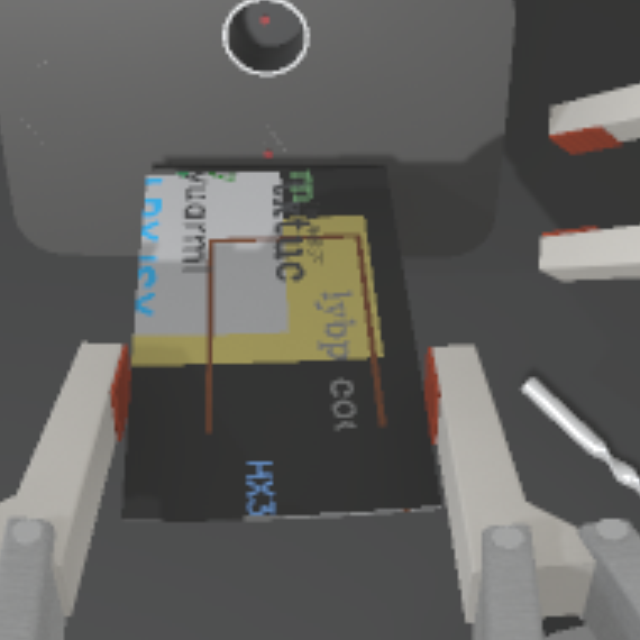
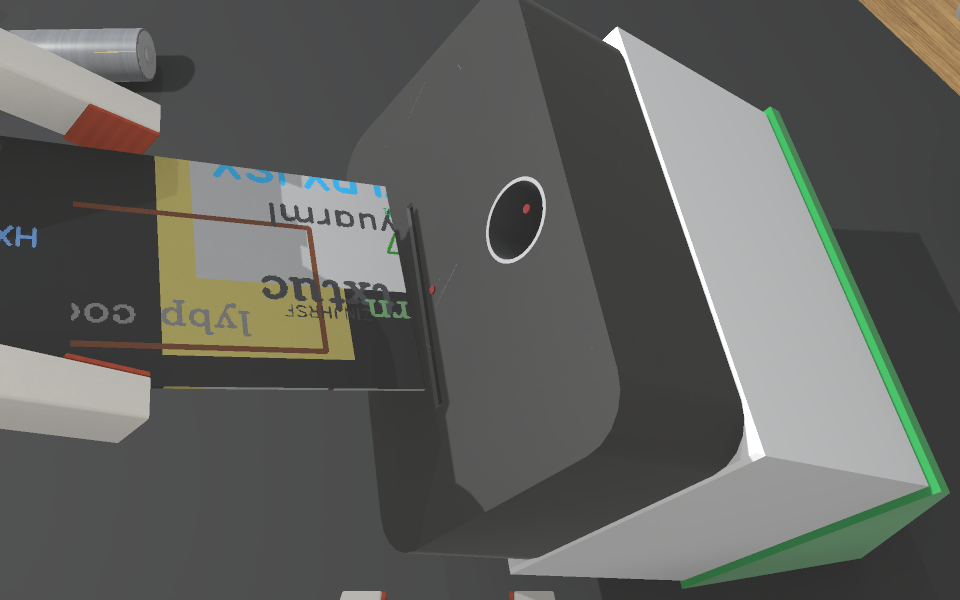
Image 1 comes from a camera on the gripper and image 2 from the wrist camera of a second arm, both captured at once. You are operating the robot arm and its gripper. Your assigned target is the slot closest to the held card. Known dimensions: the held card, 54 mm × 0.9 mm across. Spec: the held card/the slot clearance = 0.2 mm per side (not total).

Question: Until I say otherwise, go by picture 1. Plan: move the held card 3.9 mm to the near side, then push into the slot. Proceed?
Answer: No. That move goes the wrong way. Swing the held card's tail end 4° left and 11° to the near side, pivoting on its tip. Shift the held card 3.9 mm to the far side. Then slide it straight in.
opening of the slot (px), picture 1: (268, 168)
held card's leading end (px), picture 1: (266, 172)
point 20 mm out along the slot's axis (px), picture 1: (265, 216)
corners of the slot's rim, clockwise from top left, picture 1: (157, 165), (380, 166), (380, 171), (158, 170)
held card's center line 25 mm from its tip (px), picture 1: (270, 254)
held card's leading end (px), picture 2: (404, 282)
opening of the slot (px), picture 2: (422, 298)
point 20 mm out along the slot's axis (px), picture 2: (349, 279)
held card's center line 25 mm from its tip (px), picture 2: (296, 274)
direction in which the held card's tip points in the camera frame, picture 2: [0.87, 0.06, 0.49]
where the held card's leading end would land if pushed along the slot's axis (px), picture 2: (432, 290)
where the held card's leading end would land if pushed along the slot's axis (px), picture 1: (268, 154)

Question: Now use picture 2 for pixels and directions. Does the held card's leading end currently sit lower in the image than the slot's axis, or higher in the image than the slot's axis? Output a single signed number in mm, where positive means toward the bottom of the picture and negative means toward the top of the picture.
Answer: -2.5
